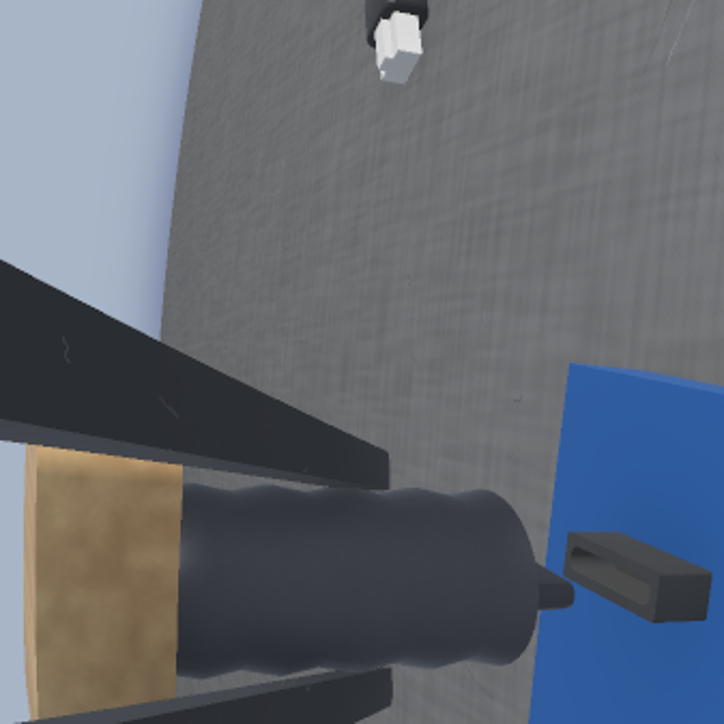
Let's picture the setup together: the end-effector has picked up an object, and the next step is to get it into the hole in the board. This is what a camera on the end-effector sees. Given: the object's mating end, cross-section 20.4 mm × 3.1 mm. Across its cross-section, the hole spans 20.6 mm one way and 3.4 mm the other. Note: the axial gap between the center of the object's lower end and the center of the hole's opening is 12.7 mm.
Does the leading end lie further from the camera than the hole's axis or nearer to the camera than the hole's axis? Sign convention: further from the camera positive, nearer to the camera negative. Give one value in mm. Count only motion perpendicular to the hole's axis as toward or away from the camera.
-4

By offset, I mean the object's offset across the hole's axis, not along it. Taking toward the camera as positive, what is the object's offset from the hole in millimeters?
4 mm

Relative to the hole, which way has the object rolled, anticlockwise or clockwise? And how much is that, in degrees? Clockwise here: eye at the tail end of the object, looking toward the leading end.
1° clockwise

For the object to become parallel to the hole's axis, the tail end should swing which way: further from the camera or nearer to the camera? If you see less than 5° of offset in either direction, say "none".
none

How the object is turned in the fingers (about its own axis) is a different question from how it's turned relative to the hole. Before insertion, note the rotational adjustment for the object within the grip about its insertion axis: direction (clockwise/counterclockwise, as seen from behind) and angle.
Counterclockwise, 16°

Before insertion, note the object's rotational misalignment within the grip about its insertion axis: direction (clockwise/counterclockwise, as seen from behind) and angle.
Clockwise, 16°

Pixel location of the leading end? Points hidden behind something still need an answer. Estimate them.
(537, 575)

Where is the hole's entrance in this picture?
(608, 574)

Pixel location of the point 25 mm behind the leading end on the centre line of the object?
(342, 577)

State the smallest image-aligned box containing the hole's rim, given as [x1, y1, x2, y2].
[570, 544, 650, 607]

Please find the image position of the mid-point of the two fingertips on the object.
(376, 578)

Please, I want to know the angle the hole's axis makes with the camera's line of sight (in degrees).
59

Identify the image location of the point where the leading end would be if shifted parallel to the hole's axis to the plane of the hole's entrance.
(624, 574)

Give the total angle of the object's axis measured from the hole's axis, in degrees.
0
